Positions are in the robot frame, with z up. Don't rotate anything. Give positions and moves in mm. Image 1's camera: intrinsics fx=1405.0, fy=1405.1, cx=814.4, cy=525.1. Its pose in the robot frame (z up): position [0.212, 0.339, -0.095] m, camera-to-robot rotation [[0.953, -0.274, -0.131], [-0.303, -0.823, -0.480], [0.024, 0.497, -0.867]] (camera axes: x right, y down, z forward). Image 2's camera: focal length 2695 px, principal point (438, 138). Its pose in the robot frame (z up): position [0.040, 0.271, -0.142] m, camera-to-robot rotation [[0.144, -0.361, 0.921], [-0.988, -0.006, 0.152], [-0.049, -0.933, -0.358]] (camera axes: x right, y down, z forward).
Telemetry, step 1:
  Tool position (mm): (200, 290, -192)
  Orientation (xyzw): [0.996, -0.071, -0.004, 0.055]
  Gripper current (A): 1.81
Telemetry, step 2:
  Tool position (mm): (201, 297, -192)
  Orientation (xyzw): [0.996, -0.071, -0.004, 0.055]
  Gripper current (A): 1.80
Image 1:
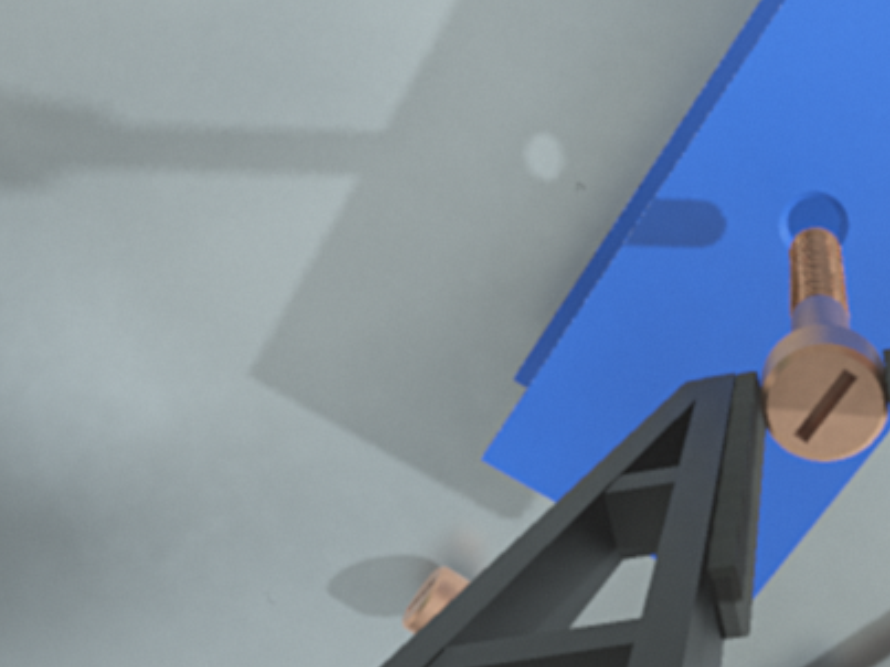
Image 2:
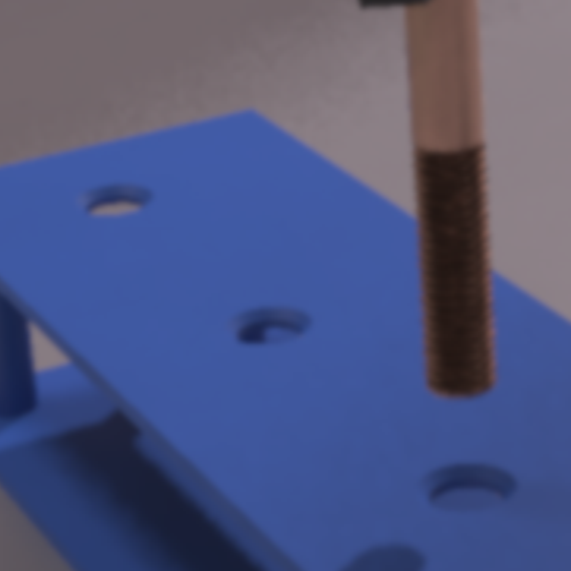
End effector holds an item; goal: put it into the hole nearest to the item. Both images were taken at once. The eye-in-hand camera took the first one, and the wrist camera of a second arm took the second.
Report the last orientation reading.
[0.996, -0.071, -0.004, 0.055]

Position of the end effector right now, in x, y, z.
(201, 297, -192)

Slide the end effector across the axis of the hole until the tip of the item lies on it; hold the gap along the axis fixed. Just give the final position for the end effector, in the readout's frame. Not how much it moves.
(201, 297, -192)
